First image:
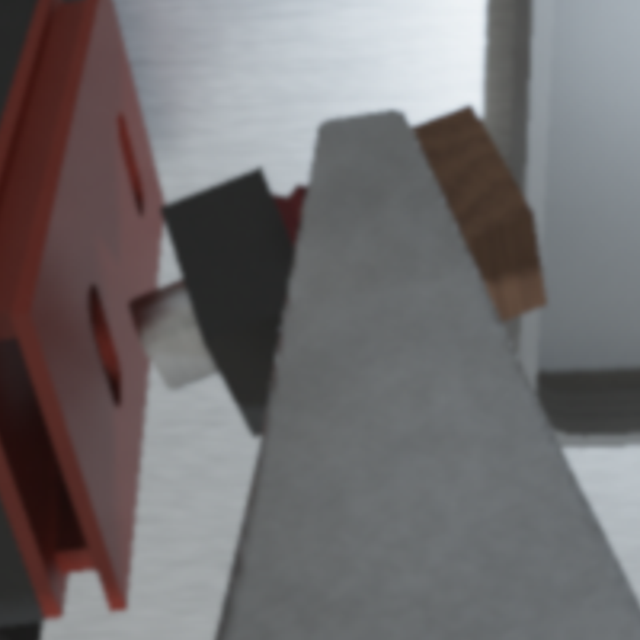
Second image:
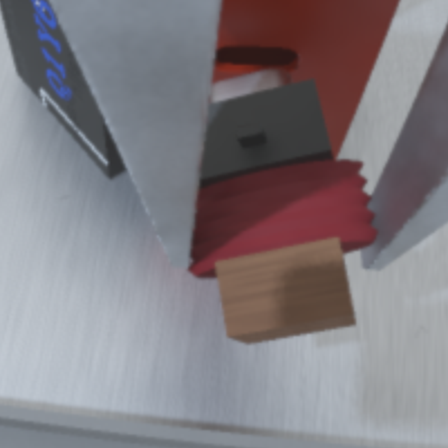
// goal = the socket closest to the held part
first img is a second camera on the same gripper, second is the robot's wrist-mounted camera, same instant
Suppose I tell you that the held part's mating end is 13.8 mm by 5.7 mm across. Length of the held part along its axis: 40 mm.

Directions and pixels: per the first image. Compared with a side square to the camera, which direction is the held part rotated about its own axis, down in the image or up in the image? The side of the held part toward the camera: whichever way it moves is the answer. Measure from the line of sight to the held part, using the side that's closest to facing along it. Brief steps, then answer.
Across its tip, its midline runs from (143, 325) to (155, 368)
Square to the camera, that would run from (140, 321) to (158, 372)
So it's rolled about 33° up in the image
Final answer: Up

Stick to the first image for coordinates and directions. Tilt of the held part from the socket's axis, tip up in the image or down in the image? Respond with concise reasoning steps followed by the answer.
Tip at (149, 346)
30 mm back along its center line: (420, 239)
If it were straight, that would be at (440, 306)
The difference has a component of 68.9 px up in the image
At about 9.97 px/mm, that's 68.9 / 9.97 = 6.9 mm
Its rear end leans asin(6.9 / 30) = 13° that way, so its tip points down in the image
Final answer: Down

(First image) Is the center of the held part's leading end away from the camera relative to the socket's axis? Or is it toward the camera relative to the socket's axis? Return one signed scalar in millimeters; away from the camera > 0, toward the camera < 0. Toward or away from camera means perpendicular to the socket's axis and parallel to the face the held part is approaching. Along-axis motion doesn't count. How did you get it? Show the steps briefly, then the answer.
The first image: tip at (149, 346), socket at (105, 346)
The second image: tip at (248, 82), socket at (256, 60)
Let g be the gap along the axis, d the offset away from the first image's camera, and s the offset downward in the first image
s ≈ 0.7 mm
In the first image it looks 4.4 mm out along the axis: 0.98 g + 0.22 d = 4.4
In the second image it looks -1.7 mm across the axis (right is positive): -0.77 d - 0.64 s = -1.7
Solving: g = 4.1 mm, d = 1.6 mm
Final answer: 1.6

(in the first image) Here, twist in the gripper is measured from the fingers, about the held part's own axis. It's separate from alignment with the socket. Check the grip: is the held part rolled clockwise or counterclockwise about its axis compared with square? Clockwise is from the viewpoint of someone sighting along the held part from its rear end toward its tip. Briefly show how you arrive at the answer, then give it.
Across its tip, its midline runs from (143, 325) to (155, 368)
Square in the fingers, that would run from (146, 330) to (153, 363)
So it's rolled about 19° counterclockwise
Final answer: Counterclockwise

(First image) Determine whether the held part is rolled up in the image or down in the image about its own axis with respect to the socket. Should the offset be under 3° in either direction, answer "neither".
Down

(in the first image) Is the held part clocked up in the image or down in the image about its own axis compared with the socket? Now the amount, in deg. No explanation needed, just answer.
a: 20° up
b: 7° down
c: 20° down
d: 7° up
c

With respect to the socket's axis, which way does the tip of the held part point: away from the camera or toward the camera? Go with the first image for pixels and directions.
Toward

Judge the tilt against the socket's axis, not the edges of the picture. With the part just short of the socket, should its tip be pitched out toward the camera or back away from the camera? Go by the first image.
Back away from the camera

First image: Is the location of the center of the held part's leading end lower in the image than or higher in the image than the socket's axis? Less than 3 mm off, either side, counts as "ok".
ok

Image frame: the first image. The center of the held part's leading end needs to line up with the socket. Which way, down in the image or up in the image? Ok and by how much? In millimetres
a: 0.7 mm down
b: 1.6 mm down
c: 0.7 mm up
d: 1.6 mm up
c
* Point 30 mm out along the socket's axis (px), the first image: (397, 305)
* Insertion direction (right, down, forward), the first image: [-0.98, 0.16, 0.11]
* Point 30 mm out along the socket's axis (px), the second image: (272, 221)
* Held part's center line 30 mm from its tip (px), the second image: (284, 263)
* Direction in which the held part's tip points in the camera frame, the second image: [-0.14, -0.98, 0.13]
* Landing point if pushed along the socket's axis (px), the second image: (246, 63)
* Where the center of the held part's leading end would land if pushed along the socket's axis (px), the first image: (110, 352)

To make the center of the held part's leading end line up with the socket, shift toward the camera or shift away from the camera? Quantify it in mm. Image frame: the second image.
Toward, 0.5 mm

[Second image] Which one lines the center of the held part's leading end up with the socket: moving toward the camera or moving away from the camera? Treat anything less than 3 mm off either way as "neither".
neither
